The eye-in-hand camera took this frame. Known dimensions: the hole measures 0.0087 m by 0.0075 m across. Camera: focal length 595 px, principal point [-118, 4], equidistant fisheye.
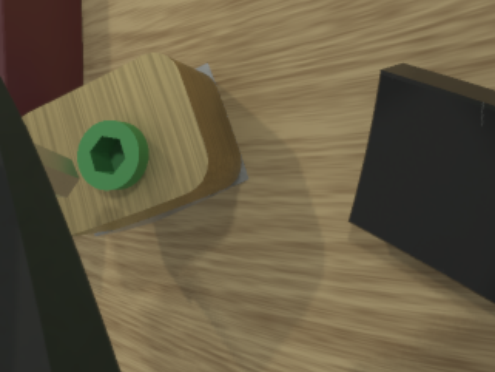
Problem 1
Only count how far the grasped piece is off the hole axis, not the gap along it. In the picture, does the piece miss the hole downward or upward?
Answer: It misses downward in the picture.
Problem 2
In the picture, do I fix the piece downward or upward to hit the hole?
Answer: Fix it upward in the picture.
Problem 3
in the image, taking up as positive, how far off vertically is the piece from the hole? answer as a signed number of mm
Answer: -5 mm
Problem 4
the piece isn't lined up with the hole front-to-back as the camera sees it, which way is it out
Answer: forward, toward the camera
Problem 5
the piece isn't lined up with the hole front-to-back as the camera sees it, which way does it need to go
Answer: back, away from the camera
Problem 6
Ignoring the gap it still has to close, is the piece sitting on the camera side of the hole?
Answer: Yes
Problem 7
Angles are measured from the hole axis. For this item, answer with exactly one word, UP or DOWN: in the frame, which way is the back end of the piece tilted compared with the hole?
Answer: UP
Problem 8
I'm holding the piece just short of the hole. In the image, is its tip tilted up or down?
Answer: Down
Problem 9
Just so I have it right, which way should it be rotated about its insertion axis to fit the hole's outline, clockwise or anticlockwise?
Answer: Clockwise
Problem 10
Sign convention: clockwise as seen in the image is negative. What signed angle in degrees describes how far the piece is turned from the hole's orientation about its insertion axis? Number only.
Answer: 10
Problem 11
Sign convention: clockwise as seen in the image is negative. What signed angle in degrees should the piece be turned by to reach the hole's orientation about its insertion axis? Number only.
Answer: -10
